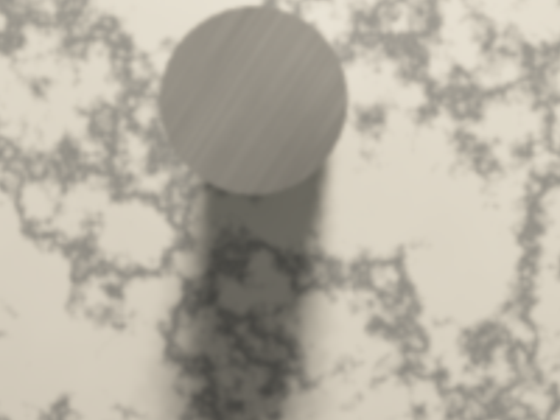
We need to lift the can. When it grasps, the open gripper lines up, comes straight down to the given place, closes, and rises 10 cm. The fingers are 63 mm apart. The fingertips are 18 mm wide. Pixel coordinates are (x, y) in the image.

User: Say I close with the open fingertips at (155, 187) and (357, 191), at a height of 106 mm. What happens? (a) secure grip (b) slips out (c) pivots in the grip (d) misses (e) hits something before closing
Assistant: b
